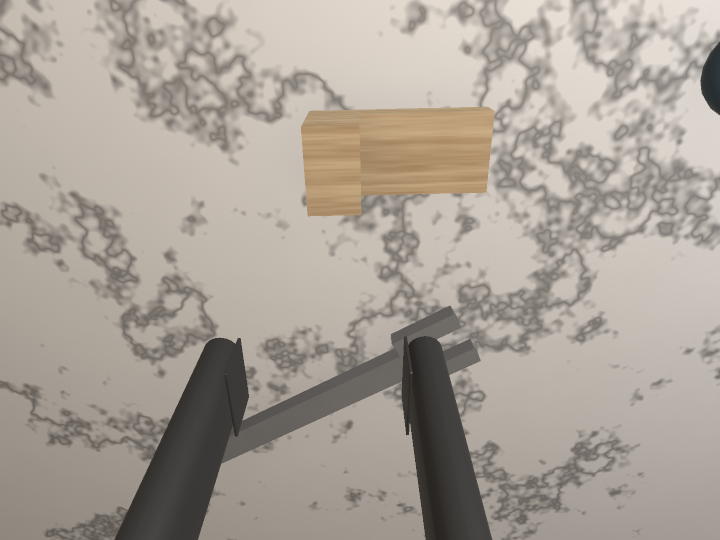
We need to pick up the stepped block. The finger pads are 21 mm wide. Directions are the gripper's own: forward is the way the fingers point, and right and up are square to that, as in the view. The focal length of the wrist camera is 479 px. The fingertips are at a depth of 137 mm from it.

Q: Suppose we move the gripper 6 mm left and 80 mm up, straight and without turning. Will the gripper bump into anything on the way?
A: No.
